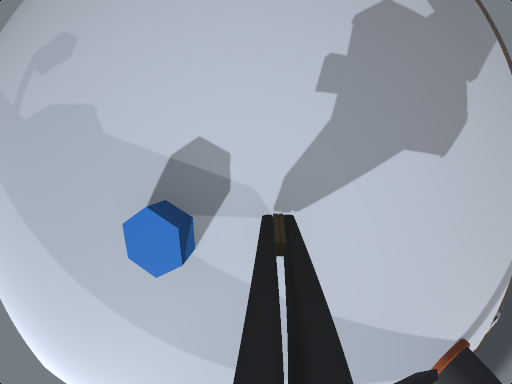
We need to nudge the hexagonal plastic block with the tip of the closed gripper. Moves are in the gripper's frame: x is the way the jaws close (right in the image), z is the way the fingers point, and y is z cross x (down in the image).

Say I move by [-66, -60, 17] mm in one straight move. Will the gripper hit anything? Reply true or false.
false

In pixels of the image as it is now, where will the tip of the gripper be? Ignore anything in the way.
[139, 103]
